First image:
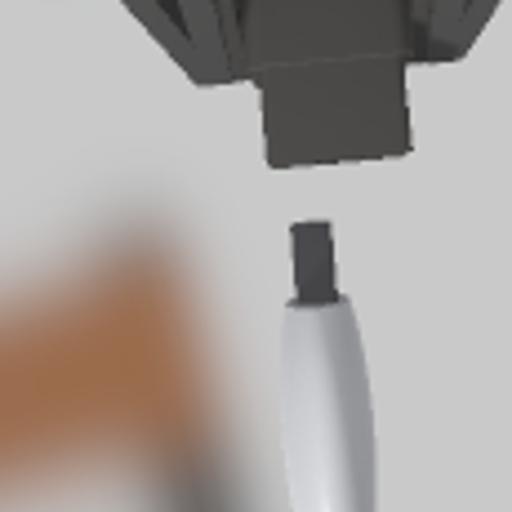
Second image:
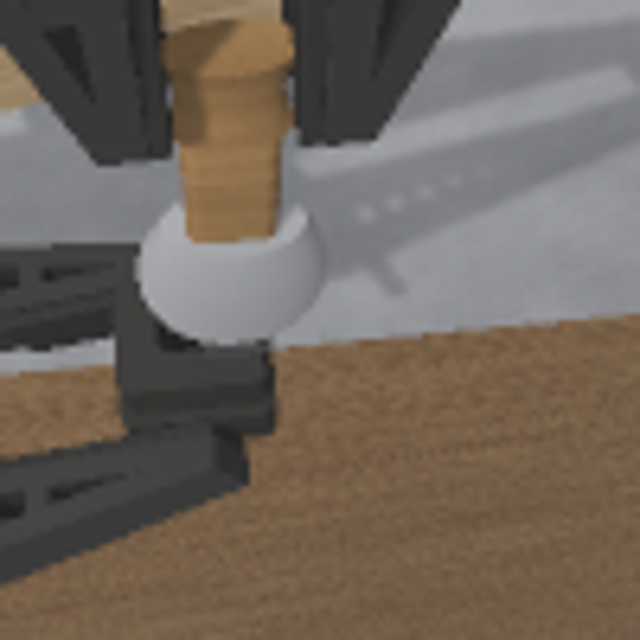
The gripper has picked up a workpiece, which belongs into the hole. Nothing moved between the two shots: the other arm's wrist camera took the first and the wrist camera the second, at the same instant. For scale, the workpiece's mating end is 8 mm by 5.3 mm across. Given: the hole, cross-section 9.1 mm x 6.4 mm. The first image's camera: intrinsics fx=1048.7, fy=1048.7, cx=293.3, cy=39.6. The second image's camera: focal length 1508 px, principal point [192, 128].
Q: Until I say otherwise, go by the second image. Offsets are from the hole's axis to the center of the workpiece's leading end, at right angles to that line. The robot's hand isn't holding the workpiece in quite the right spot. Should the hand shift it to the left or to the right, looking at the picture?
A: It should shift it to the left.
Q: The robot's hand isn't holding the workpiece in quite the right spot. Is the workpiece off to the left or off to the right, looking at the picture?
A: It's off to the right.
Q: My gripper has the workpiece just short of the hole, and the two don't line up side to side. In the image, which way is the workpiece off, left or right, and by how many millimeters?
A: Right, 6.1 mm
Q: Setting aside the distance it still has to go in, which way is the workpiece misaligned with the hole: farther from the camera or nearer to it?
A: Nearer
